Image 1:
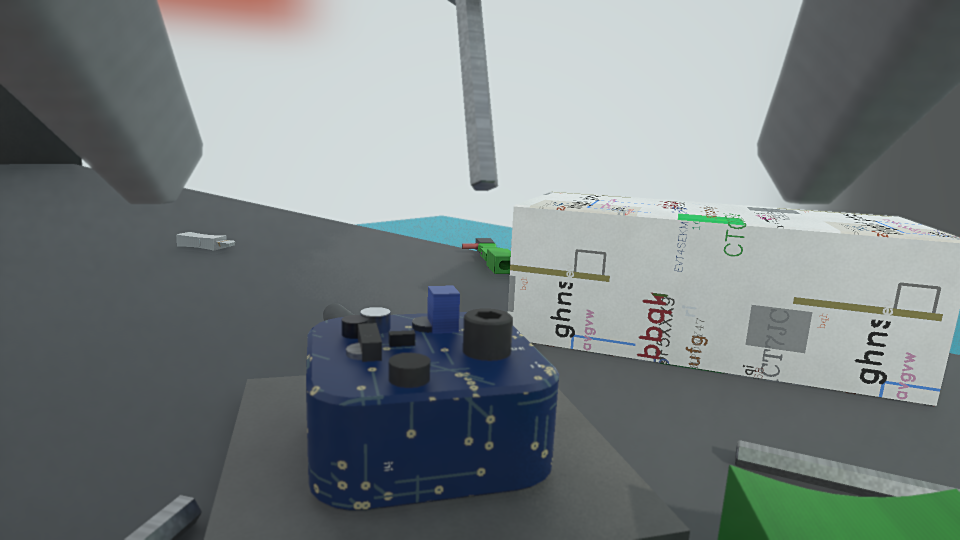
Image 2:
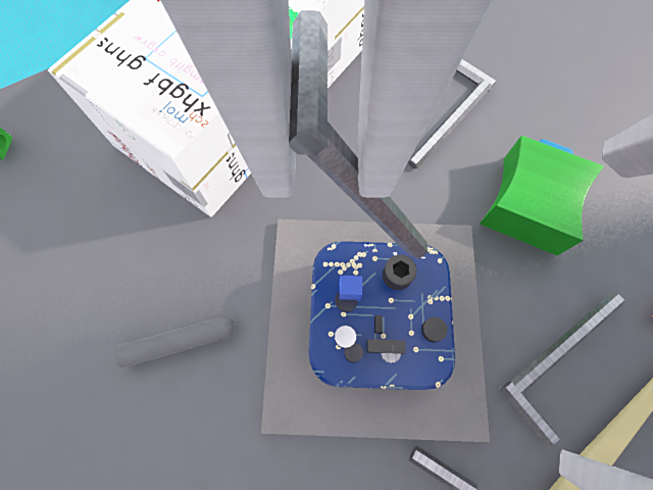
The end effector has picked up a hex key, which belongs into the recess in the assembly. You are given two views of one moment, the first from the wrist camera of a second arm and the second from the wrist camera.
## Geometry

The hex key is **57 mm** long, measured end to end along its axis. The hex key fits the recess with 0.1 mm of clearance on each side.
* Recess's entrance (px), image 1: [488, 315]
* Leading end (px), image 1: [484, 186]
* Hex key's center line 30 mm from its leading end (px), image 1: [472, 42]
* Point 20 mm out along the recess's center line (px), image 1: [493, 211]
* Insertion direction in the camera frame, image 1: [-0.04, 0.97, 0.23]
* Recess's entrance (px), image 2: [401, 269]
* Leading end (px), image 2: [418, 249]
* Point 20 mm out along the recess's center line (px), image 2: [414, 247]
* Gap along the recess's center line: 25 mm
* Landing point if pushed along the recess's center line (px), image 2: [401, 275]
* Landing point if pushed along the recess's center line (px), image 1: [478, 315]

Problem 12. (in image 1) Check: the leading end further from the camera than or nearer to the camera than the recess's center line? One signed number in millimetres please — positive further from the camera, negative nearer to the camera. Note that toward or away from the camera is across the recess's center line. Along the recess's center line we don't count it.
-1

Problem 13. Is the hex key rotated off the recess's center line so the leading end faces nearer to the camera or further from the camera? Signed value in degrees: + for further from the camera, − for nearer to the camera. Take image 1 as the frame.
-27

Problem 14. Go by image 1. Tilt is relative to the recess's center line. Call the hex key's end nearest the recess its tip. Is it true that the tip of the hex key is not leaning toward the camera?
No

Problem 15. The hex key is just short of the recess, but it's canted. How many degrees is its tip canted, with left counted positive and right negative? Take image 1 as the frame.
-7°
